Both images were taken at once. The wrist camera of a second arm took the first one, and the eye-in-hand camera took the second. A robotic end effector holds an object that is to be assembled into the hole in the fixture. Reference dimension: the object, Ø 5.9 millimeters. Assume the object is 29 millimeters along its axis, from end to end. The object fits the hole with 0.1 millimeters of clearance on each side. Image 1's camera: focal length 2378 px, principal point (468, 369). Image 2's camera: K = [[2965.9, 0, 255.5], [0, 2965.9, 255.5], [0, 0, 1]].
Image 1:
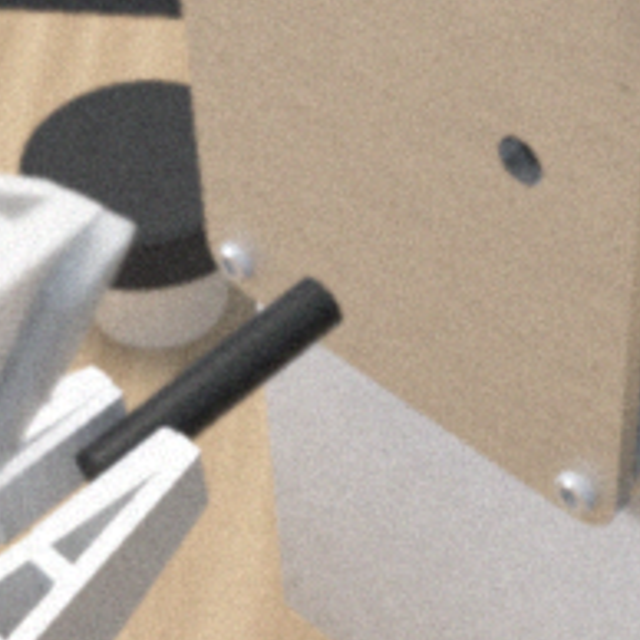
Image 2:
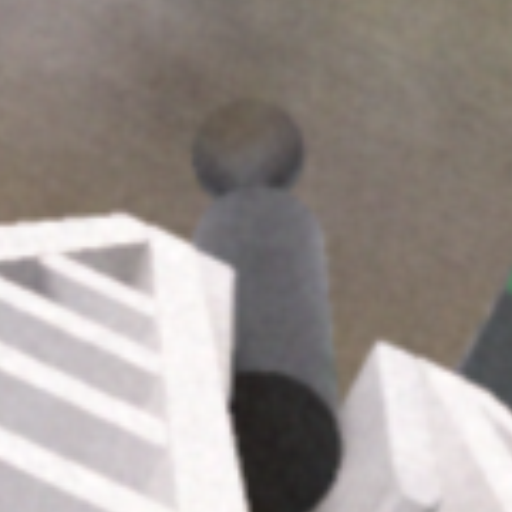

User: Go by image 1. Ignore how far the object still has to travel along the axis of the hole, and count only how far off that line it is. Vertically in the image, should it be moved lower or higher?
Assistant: Lower

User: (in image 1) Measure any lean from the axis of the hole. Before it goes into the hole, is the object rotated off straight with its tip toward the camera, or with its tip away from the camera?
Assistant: It's rotated with its tip toward the camera.

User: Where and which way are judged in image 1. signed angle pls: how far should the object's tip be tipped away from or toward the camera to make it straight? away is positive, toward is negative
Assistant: +3.6°

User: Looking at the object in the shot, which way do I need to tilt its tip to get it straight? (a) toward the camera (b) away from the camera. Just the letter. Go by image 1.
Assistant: b
